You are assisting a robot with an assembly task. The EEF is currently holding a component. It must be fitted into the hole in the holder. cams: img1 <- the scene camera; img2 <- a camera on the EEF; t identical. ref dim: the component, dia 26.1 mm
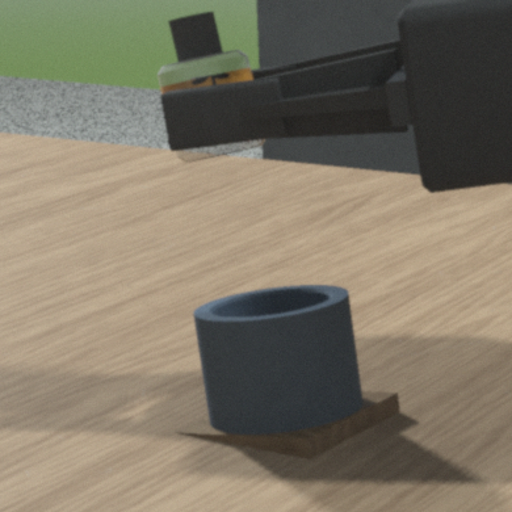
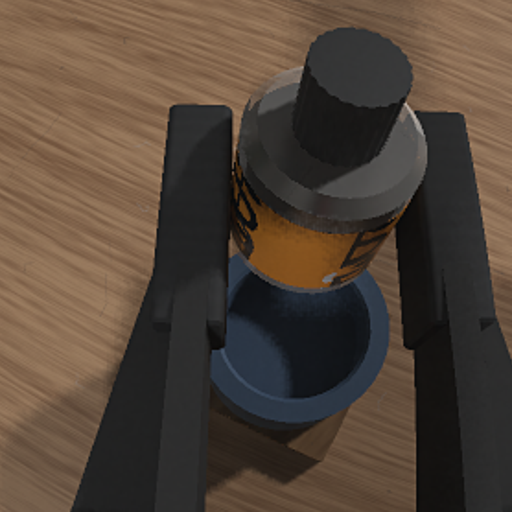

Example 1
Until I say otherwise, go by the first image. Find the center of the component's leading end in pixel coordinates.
(223, 154)

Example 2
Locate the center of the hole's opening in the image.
(271, 302)

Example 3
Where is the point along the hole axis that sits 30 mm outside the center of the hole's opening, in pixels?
(257, 201)

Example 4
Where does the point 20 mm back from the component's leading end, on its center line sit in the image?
(207, 85)

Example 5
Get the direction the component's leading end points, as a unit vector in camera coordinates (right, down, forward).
[0.21, 0.97, 0.14]

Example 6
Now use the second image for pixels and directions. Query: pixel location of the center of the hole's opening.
(294, 326)

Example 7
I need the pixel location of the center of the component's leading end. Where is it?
(302, 226)

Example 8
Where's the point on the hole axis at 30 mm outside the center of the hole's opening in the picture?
(308, 291)

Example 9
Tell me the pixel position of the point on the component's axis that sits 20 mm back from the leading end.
(327, 160)

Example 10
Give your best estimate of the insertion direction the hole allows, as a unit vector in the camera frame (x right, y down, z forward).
[0.00, 0.52, 0.85]

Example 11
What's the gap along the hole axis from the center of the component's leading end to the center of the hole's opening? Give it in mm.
44.9 mm

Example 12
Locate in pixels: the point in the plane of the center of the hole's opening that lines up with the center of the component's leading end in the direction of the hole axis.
(284, 297)

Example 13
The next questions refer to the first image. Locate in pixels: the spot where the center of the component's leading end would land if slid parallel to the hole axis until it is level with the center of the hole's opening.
(245, 306)

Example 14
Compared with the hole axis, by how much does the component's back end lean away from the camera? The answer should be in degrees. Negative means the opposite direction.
+6

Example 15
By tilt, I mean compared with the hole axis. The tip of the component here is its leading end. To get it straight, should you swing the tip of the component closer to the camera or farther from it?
farther

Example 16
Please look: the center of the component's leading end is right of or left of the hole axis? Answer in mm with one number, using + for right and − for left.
-7.5

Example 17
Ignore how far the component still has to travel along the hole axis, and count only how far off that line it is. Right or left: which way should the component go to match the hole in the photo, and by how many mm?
Right, 7.5 mm

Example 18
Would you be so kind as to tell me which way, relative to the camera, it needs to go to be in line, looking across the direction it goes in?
Away from the camera

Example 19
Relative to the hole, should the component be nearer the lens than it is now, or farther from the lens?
Farther

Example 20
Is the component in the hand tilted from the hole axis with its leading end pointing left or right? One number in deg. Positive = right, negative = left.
+5

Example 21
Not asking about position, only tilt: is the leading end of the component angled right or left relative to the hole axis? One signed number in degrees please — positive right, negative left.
+5
